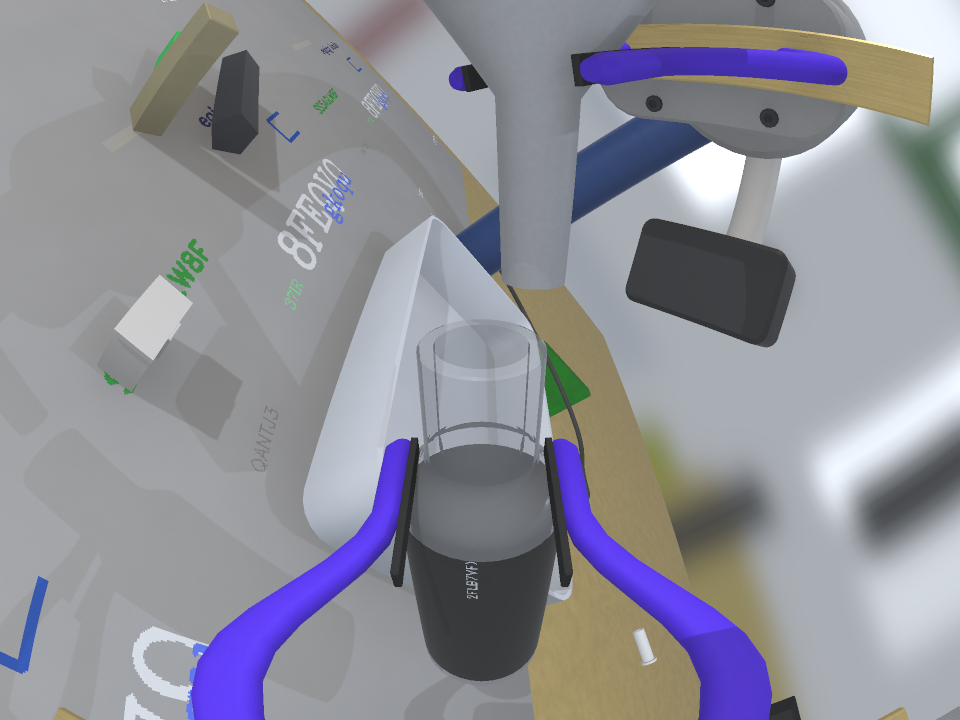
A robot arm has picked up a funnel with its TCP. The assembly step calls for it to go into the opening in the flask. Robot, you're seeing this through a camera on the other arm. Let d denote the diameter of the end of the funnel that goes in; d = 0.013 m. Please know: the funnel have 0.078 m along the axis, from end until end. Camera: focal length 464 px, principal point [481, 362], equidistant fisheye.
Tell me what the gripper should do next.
Swing the funnel's rear end 3° toward the viewer, pivoting on its tip. Move the funnel 8.2 mm to the left and 4.1 mm toward the viewer. Then guide it straight in.
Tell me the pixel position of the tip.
[533, 280]
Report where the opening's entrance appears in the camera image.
[481, 344]
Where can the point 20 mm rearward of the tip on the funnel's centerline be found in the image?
[537, 157]
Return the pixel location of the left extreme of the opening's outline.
[433, 343]
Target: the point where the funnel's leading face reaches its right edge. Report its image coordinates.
[564, 281]
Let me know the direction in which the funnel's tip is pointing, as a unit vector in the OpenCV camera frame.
[0.00, 0.90, 0.44]
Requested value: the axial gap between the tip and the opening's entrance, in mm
10.1
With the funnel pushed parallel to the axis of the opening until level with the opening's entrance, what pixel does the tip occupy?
[530, 335]
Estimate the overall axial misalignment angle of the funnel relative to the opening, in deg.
3
